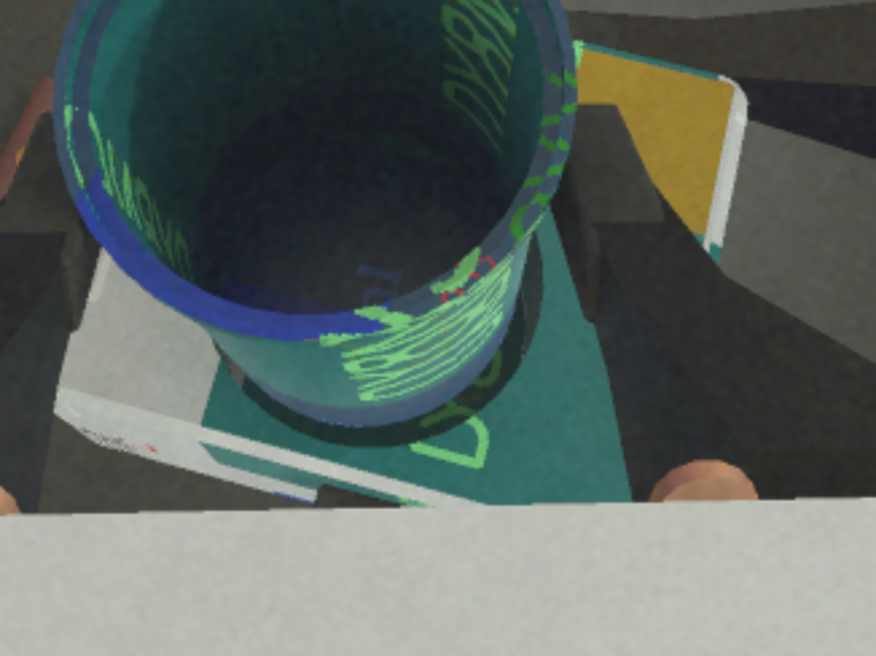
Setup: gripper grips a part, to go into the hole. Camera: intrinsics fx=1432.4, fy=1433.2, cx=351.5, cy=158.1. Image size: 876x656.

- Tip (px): (363, 271)
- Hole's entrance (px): (371, 275)
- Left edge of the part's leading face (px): (211, 274)
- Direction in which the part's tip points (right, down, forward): [0.08, 0.33, 0.94]
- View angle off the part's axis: 15°

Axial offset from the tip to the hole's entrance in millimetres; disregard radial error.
Unclear when looking along the axis: about 0 to 16 mm. A look from the side would settle it.
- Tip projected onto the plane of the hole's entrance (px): (363, 274)
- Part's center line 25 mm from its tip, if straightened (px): (360, 210)
